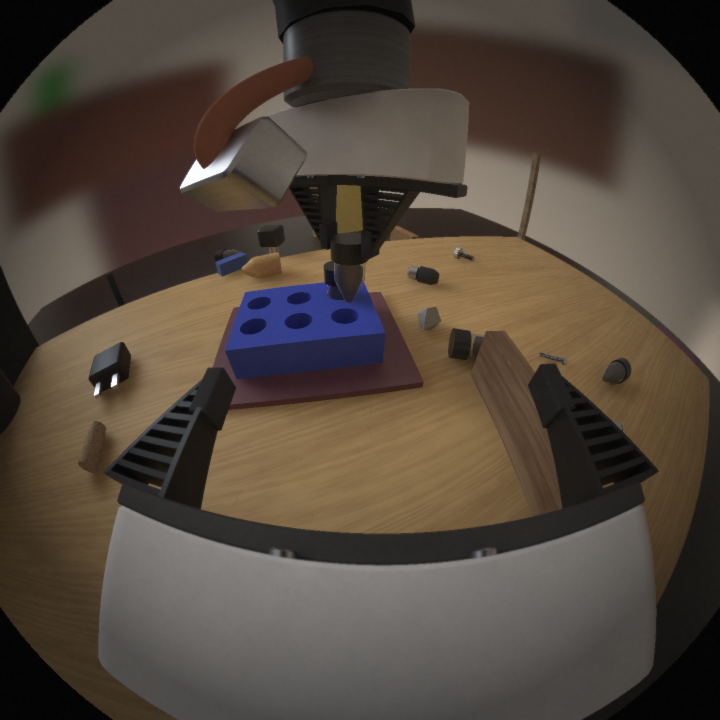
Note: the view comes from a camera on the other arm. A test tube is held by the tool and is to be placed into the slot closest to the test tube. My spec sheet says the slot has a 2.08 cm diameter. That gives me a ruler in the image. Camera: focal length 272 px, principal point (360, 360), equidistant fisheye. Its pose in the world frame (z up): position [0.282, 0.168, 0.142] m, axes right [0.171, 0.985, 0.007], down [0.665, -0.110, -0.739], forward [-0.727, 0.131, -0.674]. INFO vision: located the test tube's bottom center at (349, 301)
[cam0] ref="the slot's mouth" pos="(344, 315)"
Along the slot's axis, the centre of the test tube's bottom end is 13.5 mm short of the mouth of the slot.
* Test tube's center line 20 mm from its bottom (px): (349, 276)
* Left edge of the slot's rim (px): (330, 316)
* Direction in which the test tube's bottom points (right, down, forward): [-0.03, 0.72, 0.69]
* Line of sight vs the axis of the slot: 57 degrees
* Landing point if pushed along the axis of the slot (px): (349, 317)
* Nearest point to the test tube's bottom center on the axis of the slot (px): (344, 299)

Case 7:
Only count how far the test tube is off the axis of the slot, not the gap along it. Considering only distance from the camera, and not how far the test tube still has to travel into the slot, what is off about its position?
It is too close to the camera

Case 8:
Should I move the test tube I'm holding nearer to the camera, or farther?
I should move it farther.

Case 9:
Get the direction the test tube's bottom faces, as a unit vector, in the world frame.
[-0.03, -0.02, -1.00]

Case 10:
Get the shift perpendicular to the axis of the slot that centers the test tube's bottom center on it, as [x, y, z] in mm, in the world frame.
[-3.5, -3.0, 0.0]

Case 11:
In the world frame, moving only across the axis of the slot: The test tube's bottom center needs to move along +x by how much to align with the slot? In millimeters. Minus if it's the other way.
-3.5

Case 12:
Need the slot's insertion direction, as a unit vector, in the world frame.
[0.00, 0.00, -1.00]

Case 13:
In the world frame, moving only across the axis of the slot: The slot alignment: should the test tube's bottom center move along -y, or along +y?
-y
